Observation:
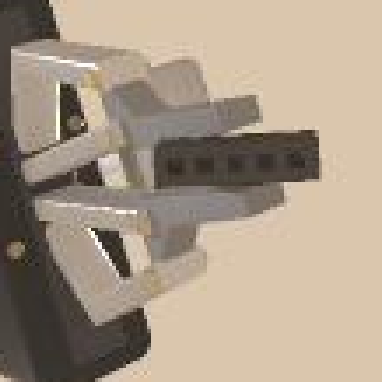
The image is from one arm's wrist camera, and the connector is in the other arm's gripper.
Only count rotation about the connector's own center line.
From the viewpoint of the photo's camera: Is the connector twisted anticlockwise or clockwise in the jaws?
clockwise
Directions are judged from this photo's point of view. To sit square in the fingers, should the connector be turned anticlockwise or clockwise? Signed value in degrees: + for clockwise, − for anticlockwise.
-13
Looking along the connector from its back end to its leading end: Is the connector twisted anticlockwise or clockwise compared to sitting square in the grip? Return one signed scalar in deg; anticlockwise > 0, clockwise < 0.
13
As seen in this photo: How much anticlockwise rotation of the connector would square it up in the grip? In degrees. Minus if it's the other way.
13
